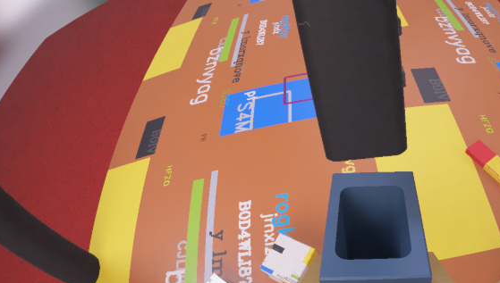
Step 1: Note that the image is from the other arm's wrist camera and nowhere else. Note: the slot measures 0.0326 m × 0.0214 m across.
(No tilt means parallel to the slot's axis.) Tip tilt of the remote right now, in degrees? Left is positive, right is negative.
-5°

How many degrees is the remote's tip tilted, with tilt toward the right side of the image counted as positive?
5°

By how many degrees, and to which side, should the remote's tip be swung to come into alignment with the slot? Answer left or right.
5 degrees, left

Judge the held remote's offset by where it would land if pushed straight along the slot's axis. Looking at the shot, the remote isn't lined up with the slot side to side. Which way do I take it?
Right

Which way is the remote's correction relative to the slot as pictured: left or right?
Right

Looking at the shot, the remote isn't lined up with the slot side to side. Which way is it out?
Left

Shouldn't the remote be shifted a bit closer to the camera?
Yes

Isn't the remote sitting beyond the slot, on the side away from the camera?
Yes

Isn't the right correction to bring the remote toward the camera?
Yes
